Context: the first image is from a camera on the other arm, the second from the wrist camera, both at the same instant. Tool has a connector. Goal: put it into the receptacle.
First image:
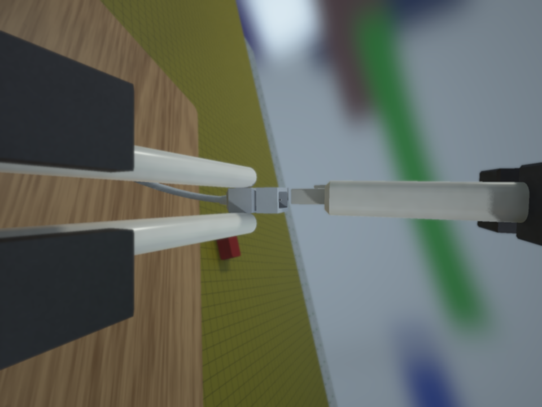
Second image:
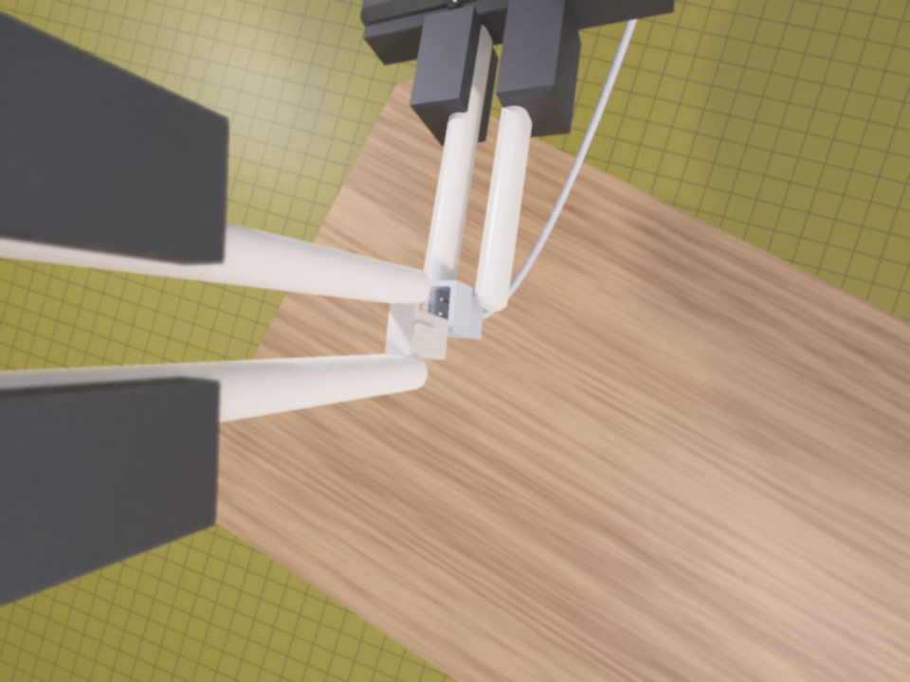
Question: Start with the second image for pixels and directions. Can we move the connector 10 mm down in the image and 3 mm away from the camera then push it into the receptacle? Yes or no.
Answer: No. That move goes the wrong way. Swing the connector's tail end 2° down in the image, pivoting on its tip. Shift the connector 10 mm up in the image and 3 mm away from the camera. Then guide it straight in.
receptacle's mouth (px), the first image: (283, 199)
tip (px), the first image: (294, 196)
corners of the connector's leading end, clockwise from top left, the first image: (290, 188), (298, 188), (298, 203), (290, 204)
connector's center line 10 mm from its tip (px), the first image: (316, 196)
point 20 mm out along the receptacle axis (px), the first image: (330, 199)
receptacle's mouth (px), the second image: (438, 305)
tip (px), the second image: (436, 339)
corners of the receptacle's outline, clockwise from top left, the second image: (429, 285), (451, 286), (447, 326), (426, 325)
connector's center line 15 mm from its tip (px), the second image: (410, 331)
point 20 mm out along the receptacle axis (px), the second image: (404, 294)
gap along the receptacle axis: 2 mm
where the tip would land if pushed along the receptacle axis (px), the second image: (440, 340)
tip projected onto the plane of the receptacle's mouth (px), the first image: (290, 196)
